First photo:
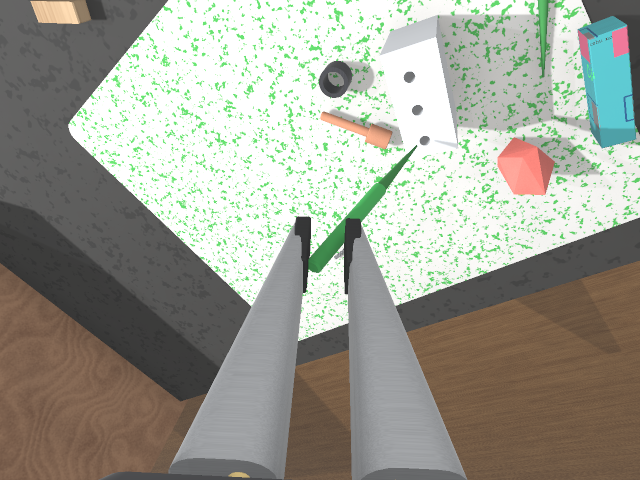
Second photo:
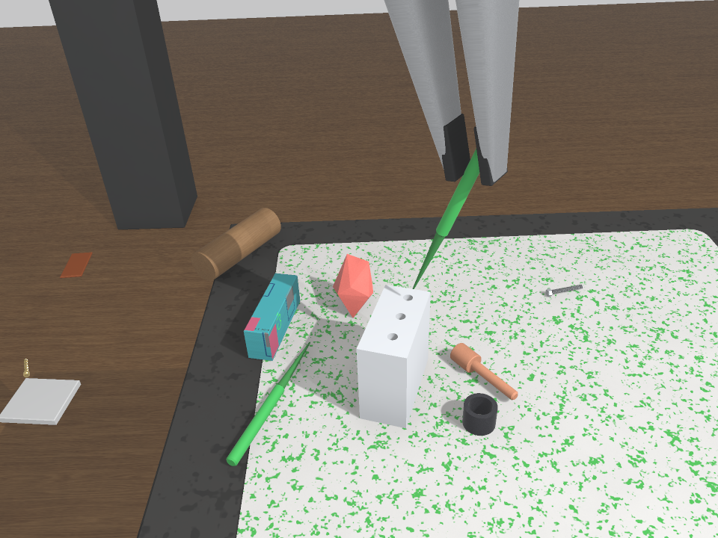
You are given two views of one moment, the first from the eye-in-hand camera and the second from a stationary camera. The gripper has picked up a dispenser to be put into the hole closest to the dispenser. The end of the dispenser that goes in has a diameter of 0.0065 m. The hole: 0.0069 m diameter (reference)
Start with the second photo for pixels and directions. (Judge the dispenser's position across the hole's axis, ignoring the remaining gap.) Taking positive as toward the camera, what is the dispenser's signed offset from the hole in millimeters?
+3.4 mm
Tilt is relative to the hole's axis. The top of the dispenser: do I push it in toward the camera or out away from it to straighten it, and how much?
Out away from the camera, 6 degrees
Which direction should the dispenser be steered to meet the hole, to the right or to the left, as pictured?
It should be steered to the left.
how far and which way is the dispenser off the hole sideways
3.7 mm right
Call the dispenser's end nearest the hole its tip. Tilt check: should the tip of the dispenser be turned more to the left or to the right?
right
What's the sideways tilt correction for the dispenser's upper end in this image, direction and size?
Left, 19°
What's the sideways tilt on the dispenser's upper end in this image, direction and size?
Right, 19°
